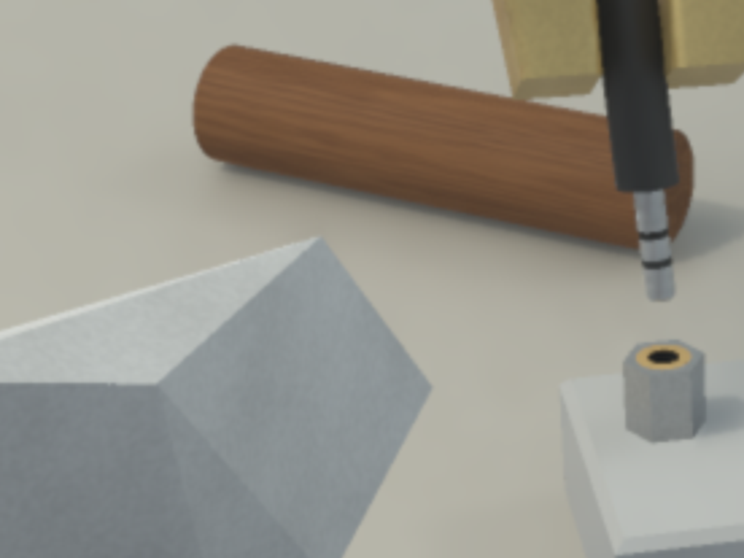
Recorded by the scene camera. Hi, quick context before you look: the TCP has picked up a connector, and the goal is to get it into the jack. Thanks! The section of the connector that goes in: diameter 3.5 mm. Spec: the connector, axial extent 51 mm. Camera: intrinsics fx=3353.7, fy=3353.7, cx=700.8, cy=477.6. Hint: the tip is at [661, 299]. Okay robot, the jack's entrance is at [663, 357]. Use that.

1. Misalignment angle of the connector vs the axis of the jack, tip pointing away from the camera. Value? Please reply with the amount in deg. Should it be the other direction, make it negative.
-10
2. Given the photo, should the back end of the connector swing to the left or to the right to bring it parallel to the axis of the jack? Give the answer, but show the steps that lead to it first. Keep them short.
Tip at [661, 299]
30 mm back along its center line: [631, 49]
If it were straight, that would be at [652, 61]
The difference has a component of 21.5 px to the left
At about 8.79 px/mm, that's 21.5 / 8.79 = 2.4 mm
Its back end leans asin(2.4 / 30) = 5° that way, so its tip points to the right
Answer: Right
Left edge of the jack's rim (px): [647, 357]
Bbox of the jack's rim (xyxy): [647, 349, 679, 364]
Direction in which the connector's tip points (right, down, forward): [0.11, 0.94, 0.33]
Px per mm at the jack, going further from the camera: 3.9
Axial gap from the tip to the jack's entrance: 7.2 mm
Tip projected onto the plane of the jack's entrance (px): [663, 354]
